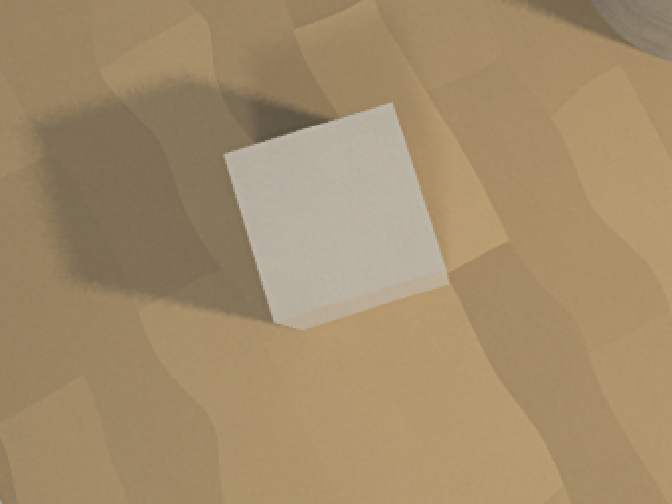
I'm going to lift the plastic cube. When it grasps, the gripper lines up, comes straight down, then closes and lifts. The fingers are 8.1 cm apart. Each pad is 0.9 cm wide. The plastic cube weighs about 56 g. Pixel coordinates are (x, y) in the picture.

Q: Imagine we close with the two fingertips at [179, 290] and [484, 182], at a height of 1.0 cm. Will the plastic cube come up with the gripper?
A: Yes.
